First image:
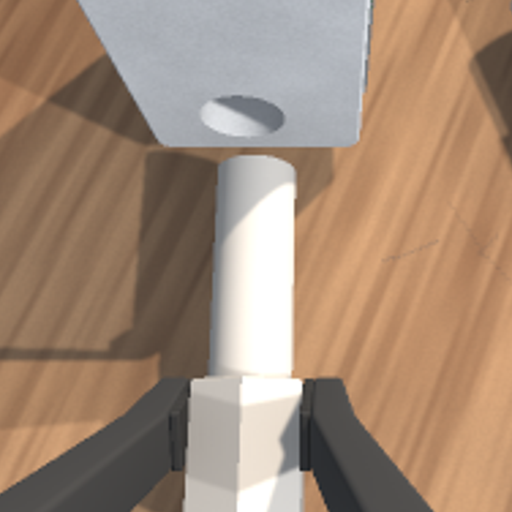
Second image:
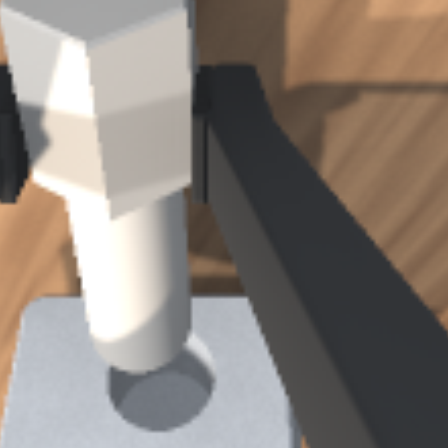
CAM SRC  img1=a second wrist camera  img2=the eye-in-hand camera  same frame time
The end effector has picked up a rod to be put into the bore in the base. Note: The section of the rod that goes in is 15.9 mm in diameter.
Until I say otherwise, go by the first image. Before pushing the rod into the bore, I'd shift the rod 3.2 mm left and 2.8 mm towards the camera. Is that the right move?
Yes. It's already straight, so go ahead.
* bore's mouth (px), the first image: (242, 117)
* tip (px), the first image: (256, 171)
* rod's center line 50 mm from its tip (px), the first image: (249, 418)
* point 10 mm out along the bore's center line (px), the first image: (241, 162)
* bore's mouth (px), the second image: (161, 376)
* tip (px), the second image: (141, 322)
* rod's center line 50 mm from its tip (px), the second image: (115, 111)
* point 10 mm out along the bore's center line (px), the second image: (158, 343)
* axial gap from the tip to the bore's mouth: 10.5 mm
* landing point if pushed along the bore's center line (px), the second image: (145, 356)
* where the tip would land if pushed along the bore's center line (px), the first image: (258, 124)
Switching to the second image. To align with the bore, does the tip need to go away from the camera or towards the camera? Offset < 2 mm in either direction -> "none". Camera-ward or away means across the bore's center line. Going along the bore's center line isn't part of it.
towards
